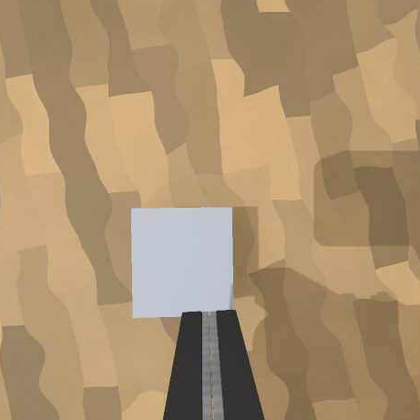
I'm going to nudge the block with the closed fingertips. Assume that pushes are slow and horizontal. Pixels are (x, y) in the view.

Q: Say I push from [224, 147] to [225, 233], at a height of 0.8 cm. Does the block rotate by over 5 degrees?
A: Yes.
